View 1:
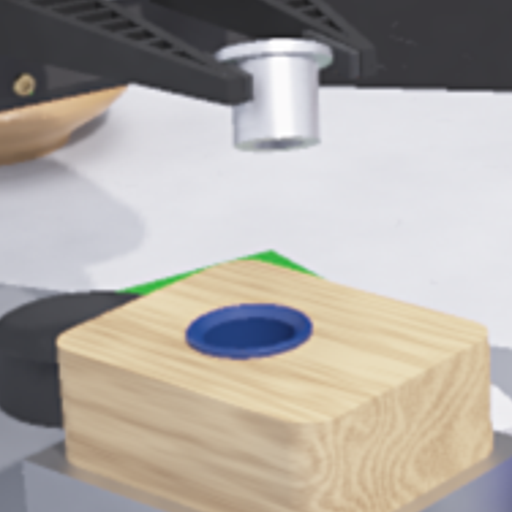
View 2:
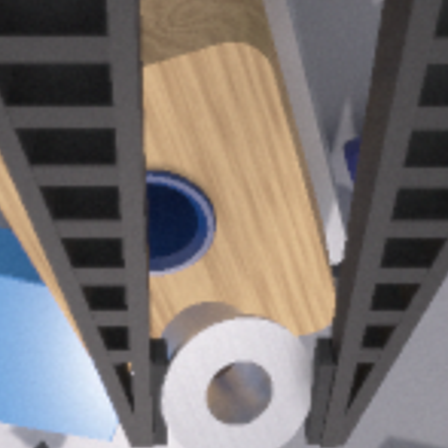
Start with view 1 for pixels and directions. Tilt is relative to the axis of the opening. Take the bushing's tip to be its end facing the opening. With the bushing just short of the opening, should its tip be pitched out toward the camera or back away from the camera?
Back away from the camera
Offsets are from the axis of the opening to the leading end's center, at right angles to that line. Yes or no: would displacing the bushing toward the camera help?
Yes
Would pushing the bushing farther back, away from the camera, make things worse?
Yes
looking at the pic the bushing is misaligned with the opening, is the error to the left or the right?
to the right
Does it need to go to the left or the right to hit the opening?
left
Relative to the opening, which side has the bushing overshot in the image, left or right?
Right
